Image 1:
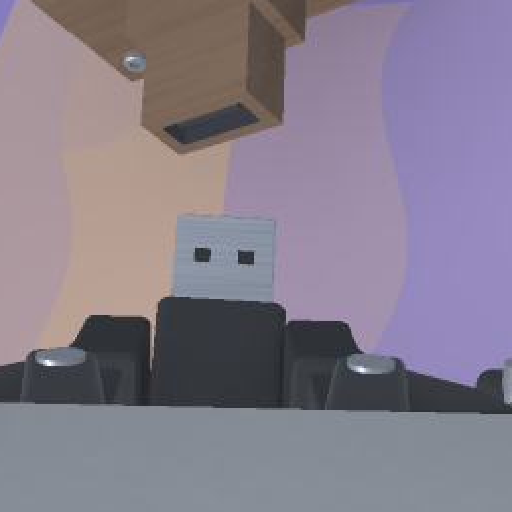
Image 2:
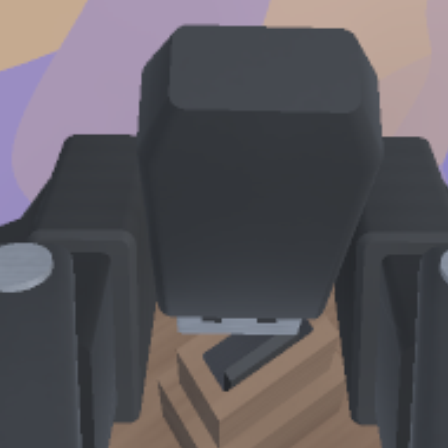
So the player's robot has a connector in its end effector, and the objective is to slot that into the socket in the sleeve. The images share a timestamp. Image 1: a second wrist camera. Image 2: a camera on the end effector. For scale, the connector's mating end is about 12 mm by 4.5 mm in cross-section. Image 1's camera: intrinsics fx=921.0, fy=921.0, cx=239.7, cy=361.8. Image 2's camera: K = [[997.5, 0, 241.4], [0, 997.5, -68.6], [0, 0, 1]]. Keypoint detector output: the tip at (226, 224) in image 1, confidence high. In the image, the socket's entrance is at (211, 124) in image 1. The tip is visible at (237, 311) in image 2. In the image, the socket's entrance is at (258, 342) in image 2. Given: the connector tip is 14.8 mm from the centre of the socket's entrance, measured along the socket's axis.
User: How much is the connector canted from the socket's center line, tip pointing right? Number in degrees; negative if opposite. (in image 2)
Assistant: -1
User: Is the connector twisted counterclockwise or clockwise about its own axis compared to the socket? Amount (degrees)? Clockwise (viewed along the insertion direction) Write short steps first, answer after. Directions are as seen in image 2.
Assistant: Across its tip, its midline runs from (178, 310) to (296, 312)
Matched to the socket, that would run from (187, 345) to (286, 278)
So it's rolled about 34° clockwise
Answer: 34° clockwise
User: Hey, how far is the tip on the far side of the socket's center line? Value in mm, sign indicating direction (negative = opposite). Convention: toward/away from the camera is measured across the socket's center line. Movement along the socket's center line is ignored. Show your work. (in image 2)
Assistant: Image 2: tip at (237, 311), socket at (258, 342)
Image 1: tip at (226, 224), socket at (211, 124)
Let g be the gap along the axis, d the offset away from image 2's camera, and s the offset to the right in image 2
s ≈ -2.5 mm
In image 2 it looks 2.7 mm out along the axis: 0.3 g + 0.95 d + 0.03 s = 2.7
In image 1 it looks 11.8 mm out along the axis: 0.86 g + 0.51 d - 0.03 s = 11.8
Solving: g = 14.6 mm, d = -1.7 mm
Answer: -1.7
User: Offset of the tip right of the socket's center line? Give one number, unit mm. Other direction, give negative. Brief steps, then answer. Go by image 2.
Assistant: Tip at (237, 311), socket at (258, 342)
Gap along the axis ≈ 14.8 mm
Pushed straight in, it lands at (235, 356)
Its miss has a component of 21.8 px left
Scale that way ≈ 8.83 px/mm
Offset = 21.8 / 8.83 = 2.5 mm
Answer: -2.5
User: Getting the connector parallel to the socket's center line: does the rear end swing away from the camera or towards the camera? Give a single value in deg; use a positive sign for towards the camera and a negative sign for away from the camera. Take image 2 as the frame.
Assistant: -5
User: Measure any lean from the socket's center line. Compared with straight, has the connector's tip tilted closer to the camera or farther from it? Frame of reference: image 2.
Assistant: Farther from the camera.
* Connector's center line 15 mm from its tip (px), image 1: (219, 335)
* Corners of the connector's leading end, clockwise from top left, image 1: (177, 211), (275, 217), (273, 235), (178, 230)
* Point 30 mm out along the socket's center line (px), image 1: (199, 343)
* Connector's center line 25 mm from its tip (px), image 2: (246, 230)
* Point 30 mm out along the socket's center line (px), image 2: (269, 236)
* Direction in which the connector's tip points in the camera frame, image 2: [-0.03, 0.57, 0.82]
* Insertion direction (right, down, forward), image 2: [-0.02, 0.64, 0.77]
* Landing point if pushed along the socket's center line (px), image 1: (231, 119)
